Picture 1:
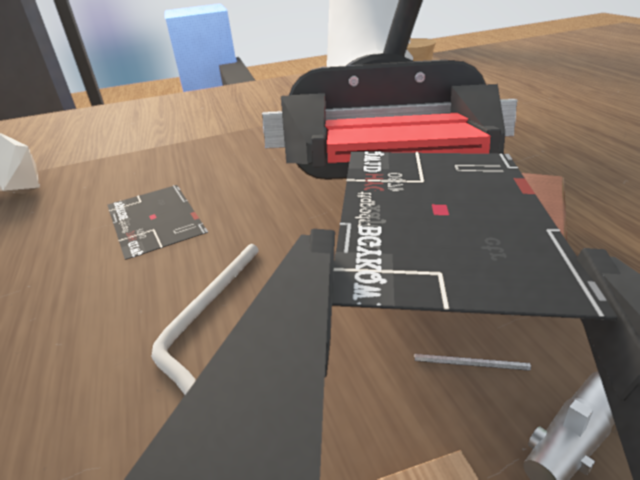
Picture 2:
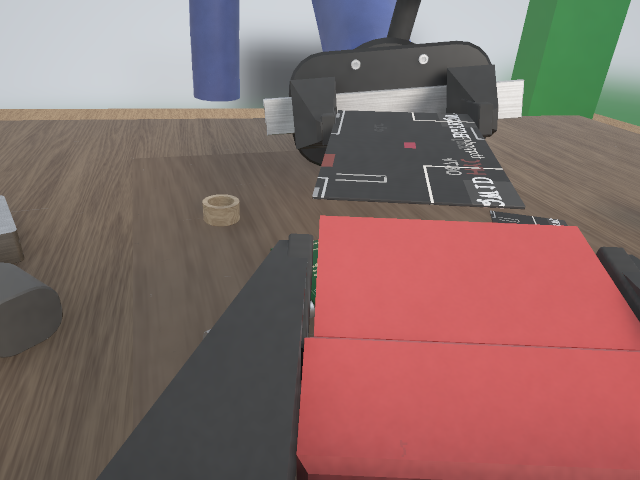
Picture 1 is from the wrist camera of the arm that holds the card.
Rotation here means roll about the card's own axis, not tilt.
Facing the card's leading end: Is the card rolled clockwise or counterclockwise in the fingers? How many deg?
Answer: clockwise, 5°
